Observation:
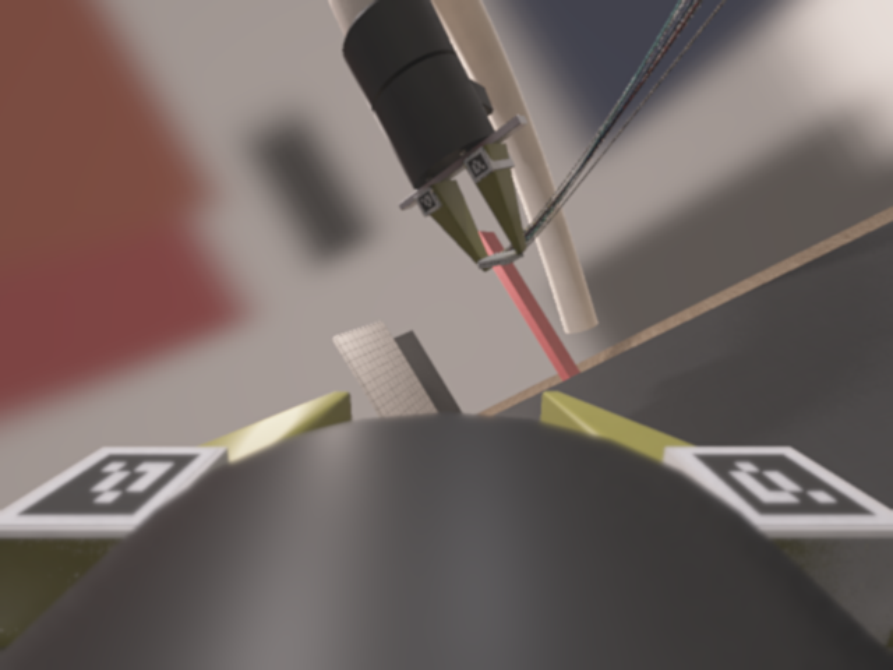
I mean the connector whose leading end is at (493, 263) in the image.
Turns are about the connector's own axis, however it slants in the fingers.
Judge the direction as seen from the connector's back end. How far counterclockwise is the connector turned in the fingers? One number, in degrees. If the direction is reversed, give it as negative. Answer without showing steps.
15.9

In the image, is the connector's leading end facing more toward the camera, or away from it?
Toward

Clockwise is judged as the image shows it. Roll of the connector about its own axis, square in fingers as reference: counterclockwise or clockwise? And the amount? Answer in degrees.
Clockwise, 15.9 degrees
